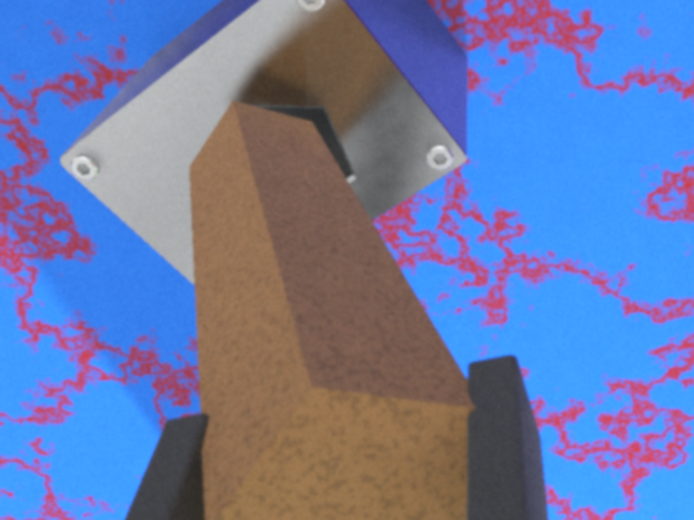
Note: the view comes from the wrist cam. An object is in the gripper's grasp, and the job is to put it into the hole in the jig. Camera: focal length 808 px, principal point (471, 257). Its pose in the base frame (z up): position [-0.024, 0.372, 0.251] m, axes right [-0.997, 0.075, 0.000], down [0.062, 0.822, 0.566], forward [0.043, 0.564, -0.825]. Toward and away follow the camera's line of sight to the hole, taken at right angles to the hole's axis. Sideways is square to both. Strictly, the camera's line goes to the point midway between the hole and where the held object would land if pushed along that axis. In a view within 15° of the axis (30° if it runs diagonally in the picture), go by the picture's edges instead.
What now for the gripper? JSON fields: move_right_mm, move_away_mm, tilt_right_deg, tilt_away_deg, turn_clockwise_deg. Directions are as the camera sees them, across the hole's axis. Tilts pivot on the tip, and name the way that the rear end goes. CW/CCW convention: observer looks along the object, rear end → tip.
{"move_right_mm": 5.9, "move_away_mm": 2.9, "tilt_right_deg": -12, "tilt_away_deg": 18, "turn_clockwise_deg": -21}

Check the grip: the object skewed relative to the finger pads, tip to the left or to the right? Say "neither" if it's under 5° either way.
left

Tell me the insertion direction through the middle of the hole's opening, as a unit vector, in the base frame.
[0.00, 0.00, -1.00]

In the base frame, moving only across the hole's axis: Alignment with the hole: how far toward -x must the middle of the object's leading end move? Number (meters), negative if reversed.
0.0035

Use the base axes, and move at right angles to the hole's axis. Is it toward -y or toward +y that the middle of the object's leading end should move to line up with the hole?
+y

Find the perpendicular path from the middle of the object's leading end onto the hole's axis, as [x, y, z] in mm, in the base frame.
[-3.5, 5.6, 0.0]
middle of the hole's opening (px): (288, 158)
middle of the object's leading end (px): (259, 162)
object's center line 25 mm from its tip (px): (269, 196)
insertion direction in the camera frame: [0.00, -0.57, 0.82]
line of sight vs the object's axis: 17°
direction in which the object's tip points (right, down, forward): [-0.32, -0.39, 0.87]
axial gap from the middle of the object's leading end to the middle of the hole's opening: 0.0126 m
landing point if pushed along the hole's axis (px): (270, 139)
